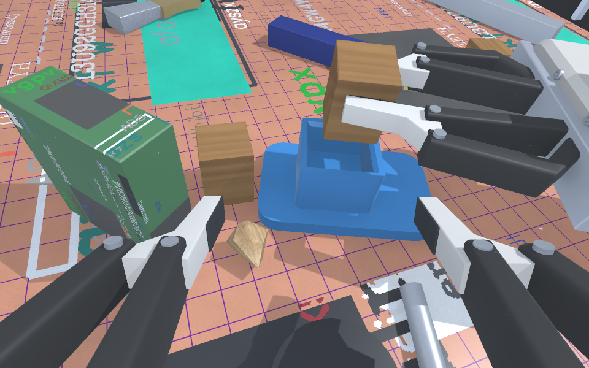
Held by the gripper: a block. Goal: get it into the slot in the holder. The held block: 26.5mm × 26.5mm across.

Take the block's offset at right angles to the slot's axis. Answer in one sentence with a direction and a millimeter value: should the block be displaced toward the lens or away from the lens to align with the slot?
It should be displaced 7.3 mm toward the lens.
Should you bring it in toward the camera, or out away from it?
In toward the camera
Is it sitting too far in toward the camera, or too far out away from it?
Too far out away from it
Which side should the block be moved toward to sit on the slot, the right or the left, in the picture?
left
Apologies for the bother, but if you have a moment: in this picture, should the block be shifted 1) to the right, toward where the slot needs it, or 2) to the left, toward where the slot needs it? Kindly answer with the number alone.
2
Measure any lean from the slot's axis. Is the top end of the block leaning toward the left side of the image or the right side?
Right side
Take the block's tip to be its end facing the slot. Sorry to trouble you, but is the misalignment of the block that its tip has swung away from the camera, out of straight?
Yes
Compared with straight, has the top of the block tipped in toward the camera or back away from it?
It has tipped 8 degrees in toward the camera.
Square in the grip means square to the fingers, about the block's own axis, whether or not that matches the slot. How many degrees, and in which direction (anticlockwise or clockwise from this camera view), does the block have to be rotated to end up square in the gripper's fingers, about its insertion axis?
7°, clockwise
